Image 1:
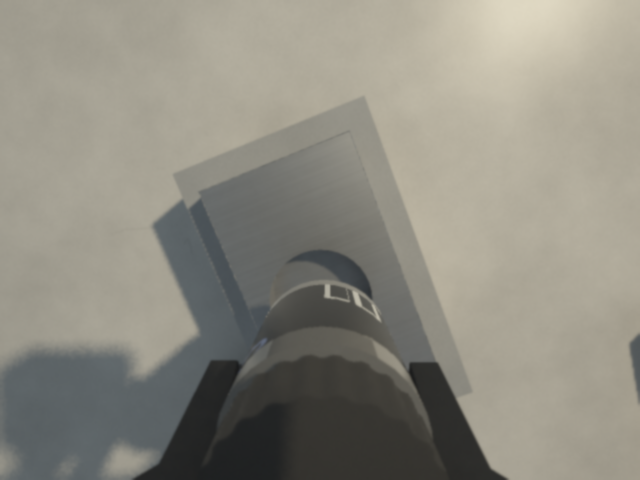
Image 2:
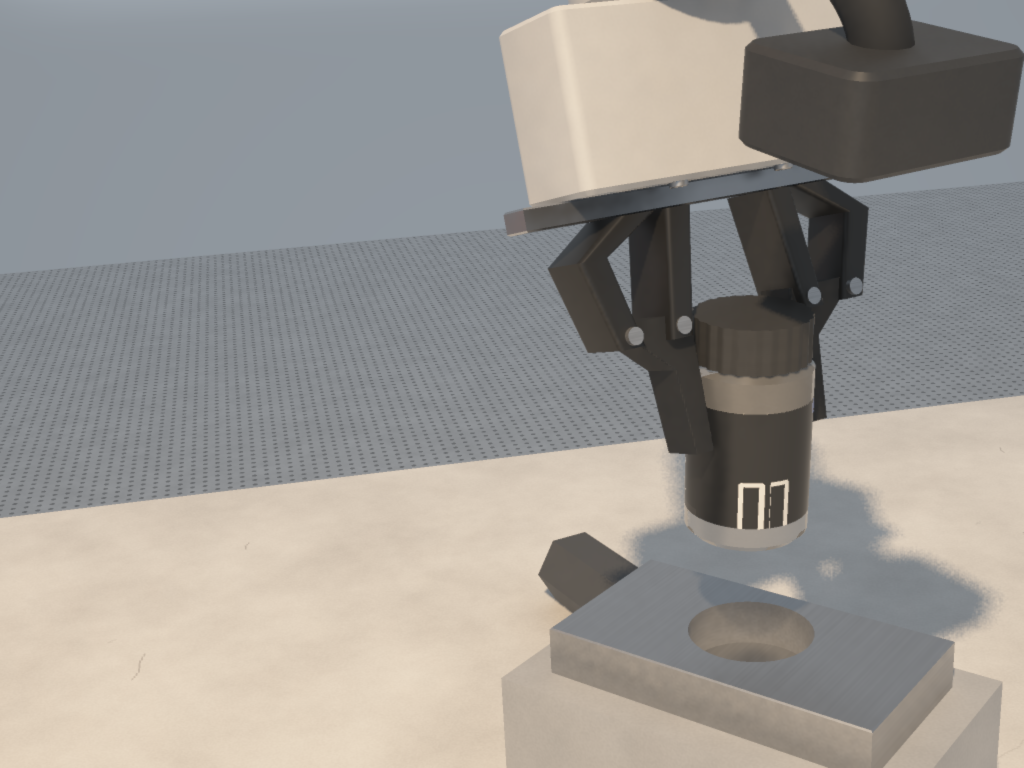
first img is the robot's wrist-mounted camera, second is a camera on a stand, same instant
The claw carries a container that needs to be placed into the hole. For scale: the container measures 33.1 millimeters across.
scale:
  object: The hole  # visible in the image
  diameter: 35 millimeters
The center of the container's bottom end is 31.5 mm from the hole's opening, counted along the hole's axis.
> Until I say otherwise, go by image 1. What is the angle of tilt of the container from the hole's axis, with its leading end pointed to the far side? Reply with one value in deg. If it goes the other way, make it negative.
2.2
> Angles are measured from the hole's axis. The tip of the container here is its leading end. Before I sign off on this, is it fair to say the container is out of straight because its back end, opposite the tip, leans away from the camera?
No
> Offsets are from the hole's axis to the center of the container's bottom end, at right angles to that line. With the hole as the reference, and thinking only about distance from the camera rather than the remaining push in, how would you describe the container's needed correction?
Closer to the camera
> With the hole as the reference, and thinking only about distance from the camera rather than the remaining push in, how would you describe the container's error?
Further from the camera than the target
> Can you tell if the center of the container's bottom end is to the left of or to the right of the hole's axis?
Right
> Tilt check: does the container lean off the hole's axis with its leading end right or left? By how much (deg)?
Right, 0.3°
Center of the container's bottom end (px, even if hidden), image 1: (324, 339)
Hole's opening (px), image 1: (320, 300)
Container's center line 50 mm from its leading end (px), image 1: (323, 460)
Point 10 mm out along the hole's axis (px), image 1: (320, 309)
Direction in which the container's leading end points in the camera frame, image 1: [0.03, -0.10, 0.99]
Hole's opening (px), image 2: (750, 630)
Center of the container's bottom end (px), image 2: (745, 527)
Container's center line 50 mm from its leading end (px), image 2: (751, 353)
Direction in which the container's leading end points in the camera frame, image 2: [0.03, 0.94, 0.34]
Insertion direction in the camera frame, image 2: [0.05, 0.95, 0.31]
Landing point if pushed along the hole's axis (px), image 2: (744, 629)
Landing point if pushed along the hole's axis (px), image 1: (324, 304)
